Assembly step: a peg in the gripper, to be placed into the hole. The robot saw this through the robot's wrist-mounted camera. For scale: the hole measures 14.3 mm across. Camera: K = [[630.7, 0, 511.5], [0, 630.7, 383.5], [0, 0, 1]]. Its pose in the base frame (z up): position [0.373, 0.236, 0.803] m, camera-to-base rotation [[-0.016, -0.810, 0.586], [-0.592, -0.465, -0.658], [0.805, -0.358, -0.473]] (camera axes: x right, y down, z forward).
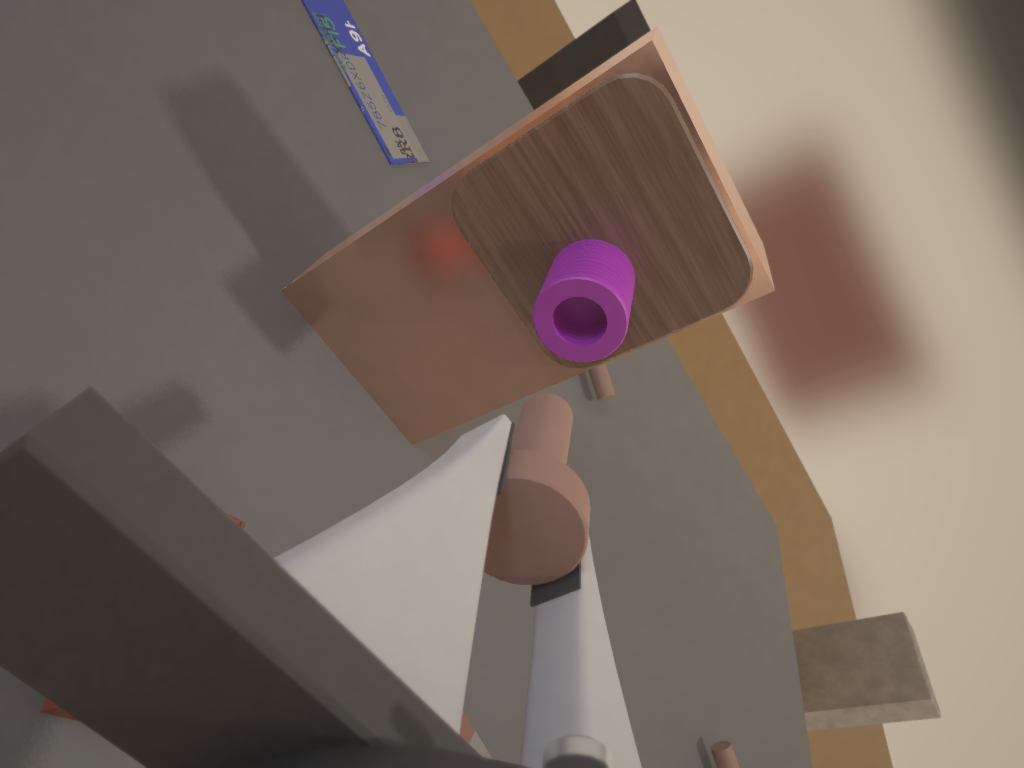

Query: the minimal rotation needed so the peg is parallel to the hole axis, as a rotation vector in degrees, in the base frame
[-4, -8, 6]
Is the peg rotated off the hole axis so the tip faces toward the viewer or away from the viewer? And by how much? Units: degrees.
11° away
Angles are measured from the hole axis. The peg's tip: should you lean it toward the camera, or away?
toward
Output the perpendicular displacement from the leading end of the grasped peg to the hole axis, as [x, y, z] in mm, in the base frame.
[1.4, 3.1, 4.9]
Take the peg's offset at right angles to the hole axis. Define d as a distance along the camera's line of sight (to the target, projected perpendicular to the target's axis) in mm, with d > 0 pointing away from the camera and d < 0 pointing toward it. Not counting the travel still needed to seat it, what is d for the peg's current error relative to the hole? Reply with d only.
5.9
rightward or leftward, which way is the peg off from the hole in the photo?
leftward
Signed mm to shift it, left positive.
-1.0 mm
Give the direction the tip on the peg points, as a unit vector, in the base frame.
[0.85, -0.50, -0.16]
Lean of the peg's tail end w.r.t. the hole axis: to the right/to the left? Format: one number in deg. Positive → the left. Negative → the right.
-2
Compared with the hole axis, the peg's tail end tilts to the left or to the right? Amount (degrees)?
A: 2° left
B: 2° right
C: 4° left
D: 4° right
B
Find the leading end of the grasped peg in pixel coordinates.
[546, 416]
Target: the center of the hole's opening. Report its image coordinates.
[579, 321]
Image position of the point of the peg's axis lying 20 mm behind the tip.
[536, 463]
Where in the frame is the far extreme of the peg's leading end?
[540, 438]
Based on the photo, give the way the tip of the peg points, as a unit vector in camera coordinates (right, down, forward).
[0.15, -0.40, 0.90]
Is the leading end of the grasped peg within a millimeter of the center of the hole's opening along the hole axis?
No
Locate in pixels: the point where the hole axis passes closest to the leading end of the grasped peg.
[557, 397]
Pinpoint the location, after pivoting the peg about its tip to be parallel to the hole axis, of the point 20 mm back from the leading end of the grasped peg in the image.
[528, 477]
